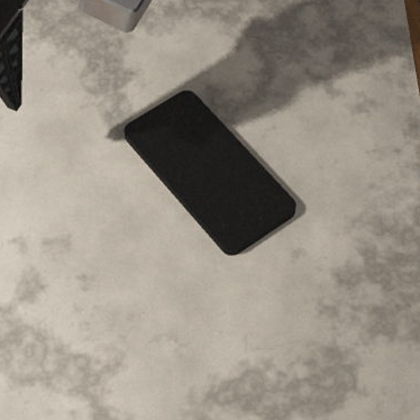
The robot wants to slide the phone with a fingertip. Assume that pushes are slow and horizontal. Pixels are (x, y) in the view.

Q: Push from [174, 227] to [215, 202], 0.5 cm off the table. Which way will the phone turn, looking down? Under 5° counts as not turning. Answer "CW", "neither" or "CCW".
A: CCW
